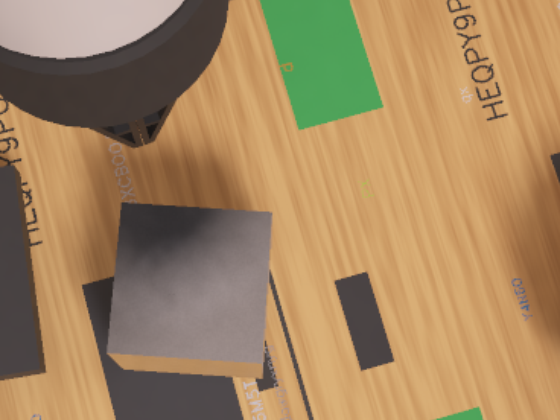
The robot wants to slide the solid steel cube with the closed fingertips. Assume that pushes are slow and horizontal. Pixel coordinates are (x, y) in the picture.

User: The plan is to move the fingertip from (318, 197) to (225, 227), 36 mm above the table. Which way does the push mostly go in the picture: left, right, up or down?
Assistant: left

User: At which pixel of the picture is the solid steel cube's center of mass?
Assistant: (194, 294)

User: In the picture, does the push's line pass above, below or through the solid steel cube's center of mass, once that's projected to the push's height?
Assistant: Above it

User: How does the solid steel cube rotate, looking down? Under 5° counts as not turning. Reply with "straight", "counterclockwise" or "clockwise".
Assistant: counterclockwise
